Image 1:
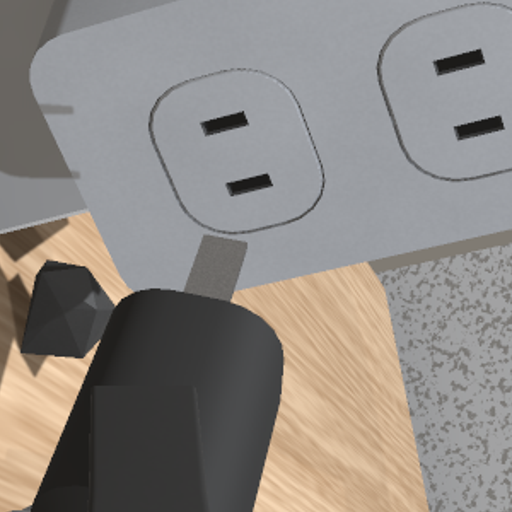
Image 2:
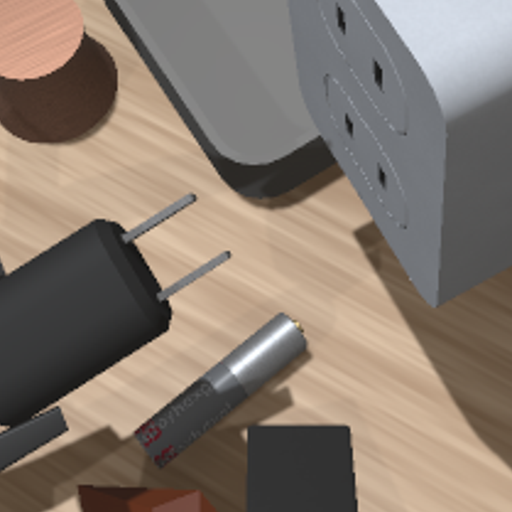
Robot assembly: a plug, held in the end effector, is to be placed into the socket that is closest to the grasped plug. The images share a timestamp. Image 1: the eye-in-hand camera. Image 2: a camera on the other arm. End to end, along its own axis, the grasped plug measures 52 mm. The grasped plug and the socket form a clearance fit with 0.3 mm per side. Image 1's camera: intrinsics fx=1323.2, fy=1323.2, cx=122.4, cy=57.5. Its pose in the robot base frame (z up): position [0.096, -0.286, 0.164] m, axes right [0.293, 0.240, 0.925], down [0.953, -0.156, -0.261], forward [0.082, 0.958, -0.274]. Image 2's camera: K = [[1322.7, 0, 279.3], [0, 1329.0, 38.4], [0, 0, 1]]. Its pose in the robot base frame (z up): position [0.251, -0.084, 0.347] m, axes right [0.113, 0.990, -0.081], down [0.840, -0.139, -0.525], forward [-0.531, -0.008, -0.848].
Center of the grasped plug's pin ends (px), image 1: (224, 273)
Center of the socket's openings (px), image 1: (236, 154)
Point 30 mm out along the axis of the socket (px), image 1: (228, 267)
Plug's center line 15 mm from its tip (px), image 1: (200, 347)
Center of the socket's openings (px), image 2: (365, 151)
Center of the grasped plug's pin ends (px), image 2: (212, 224)
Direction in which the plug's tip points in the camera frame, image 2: [0.85, -0.53, 0.03]
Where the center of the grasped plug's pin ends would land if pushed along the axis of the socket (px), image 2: (362, 146)
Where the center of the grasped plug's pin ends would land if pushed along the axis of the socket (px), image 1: (234, 148)

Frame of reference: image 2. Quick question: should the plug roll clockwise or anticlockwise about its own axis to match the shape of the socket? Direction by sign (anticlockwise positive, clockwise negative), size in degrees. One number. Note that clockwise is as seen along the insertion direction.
22

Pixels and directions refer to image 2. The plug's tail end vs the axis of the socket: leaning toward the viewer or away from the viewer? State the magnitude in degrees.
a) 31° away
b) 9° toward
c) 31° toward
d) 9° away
d

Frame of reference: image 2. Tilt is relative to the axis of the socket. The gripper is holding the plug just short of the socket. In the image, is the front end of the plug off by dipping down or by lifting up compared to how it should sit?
up

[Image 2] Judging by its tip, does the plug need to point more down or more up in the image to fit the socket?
down

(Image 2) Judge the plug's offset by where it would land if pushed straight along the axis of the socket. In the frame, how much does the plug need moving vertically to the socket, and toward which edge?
1.1 mm, toward the bottom edge

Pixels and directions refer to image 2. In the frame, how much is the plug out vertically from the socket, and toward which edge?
1.1 mm, toward the top edge
